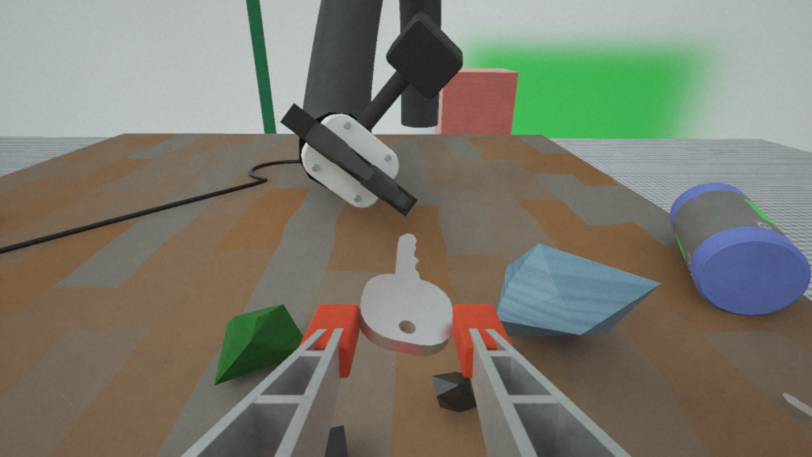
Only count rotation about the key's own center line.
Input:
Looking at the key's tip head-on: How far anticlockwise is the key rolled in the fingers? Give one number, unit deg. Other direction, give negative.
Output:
14
